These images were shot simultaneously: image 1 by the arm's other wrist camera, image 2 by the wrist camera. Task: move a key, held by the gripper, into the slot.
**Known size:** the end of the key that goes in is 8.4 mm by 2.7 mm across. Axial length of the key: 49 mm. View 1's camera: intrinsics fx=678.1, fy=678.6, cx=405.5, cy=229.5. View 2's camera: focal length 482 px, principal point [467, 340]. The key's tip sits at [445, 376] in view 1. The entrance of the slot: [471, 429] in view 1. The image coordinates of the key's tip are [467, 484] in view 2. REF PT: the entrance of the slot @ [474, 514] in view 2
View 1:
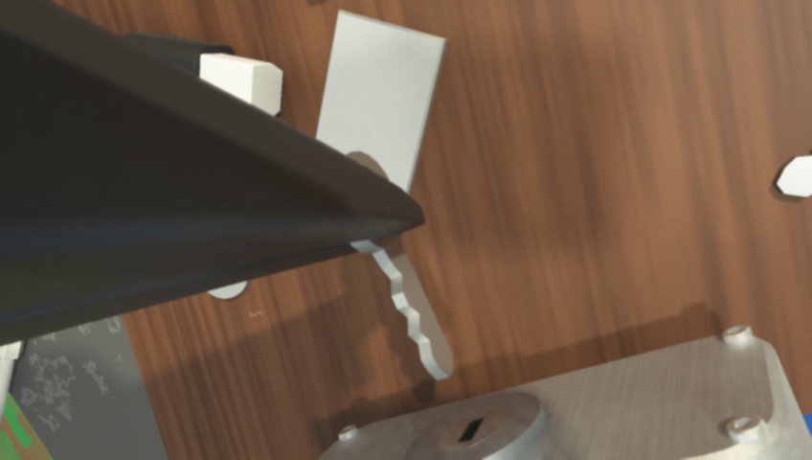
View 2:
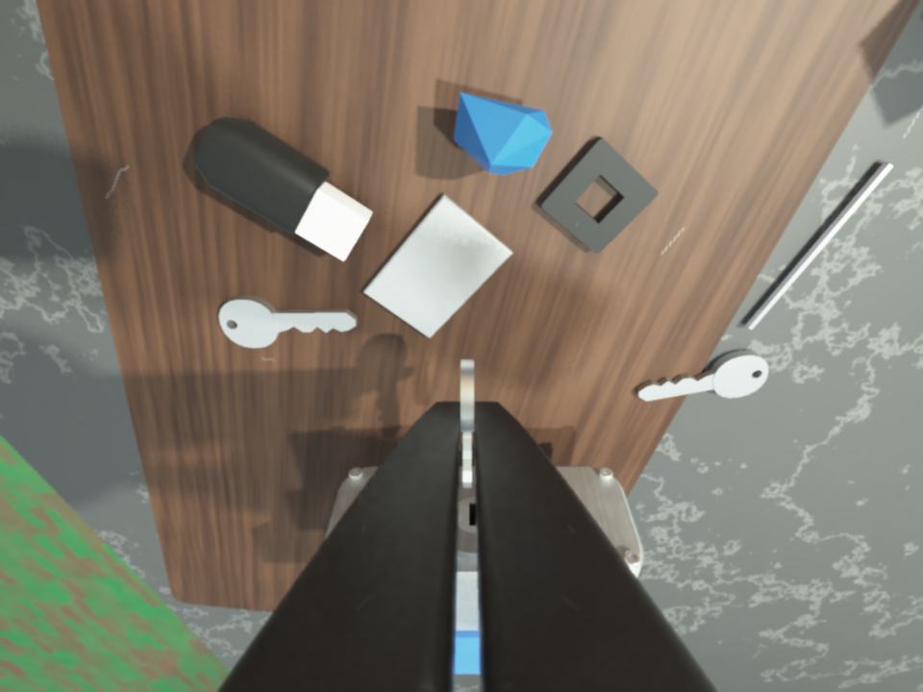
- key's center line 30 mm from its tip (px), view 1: [384, 243]
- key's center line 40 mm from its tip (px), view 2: [467, 392]
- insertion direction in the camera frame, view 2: [0.00, 0.84, 0.55]
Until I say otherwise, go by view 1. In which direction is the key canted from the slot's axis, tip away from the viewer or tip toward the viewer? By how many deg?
0 degrees
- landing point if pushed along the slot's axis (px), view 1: [466, 423]
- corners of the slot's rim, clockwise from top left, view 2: [469, 503], [478, 503], [479, 525], [469, 525]
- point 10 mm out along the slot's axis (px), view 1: [451, 385]
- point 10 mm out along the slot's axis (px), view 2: [474, 494]
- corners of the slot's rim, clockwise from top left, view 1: [471, 420], [485, 416], [471, 440], [457, 443]
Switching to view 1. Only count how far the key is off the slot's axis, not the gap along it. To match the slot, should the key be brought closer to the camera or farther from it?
Closer
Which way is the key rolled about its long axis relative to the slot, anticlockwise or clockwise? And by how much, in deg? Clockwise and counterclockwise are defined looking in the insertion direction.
0 degrees
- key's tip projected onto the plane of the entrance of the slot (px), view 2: [467, 505]
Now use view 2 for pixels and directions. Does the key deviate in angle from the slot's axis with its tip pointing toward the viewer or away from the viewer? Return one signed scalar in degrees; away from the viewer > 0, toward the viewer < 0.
0
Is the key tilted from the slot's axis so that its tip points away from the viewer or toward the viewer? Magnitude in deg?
0 degrees
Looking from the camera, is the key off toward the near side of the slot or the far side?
Far side
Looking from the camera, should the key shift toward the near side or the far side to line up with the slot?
Near side
